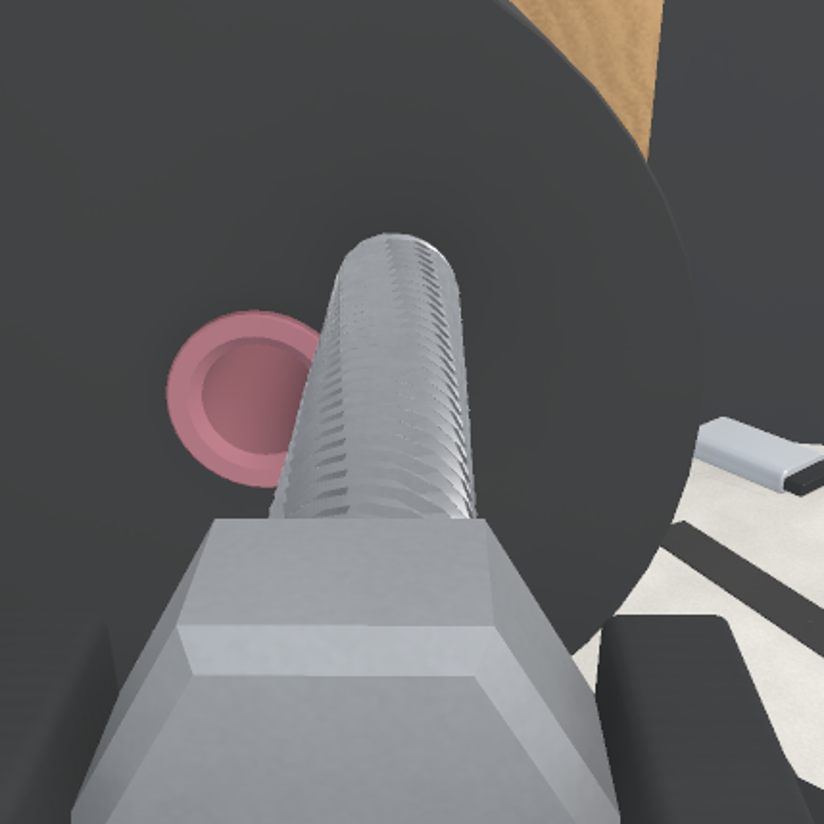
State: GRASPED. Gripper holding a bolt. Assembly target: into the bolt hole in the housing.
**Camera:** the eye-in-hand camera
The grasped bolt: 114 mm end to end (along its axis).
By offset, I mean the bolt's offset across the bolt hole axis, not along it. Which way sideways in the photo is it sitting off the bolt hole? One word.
right
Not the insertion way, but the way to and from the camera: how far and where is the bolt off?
26.4 mm too close to the camera
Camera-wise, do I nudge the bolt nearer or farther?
farther
